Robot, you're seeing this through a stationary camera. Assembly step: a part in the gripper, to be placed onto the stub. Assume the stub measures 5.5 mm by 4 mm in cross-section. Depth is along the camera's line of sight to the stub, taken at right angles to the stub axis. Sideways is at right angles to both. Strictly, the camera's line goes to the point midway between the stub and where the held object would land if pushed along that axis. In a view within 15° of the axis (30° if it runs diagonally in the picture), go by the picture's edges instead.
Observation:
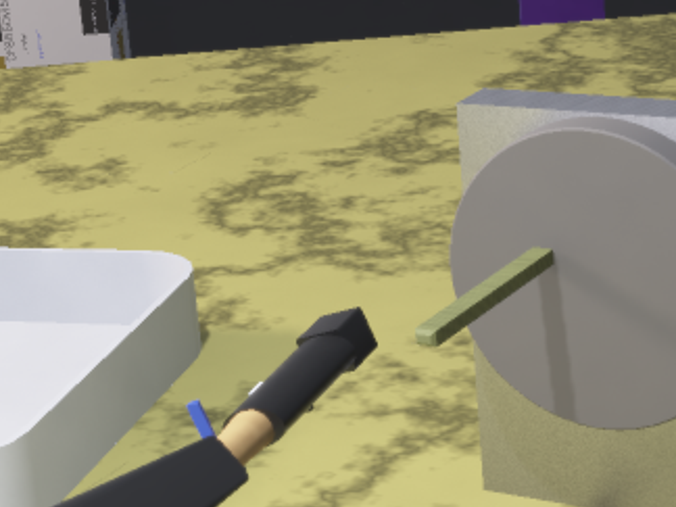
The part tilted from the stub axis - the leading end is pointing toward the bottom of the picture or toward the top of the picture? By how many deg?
7° up

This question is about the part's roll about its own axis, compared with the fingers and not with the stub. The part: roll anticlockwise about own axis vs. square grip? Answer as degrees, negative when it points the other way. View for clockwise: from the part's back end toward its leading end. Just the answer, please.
-27

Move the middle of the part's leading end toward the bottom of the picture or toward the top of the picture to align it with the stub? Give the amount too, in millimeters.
11.0 mm down

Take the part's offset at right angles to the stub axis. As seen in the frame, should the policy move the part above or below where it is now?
Below

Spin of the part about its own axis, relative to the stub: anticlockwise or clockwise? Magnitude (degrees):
18° anticlockwise

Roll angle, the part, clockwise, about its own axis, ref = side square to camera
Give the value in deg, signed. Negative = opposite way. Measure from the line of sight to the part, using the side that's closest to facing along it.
26
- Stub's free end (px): (423, 339)
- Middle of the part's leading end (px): (349, 331)
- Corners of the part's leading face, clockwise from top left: (318, 316), (361, 305), (379, 346), (337, 356)
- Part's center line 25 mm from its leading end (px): (298, 382)
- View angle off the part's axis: 38°
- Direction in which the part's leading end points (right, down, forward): [0.50, -0.42, 0.76]
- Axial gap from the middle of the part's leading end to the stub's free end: 23.8 mm
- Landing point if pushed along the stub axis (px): (401, 296)
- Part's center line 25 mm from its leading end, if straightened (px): (289, 370)
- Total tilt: 7°
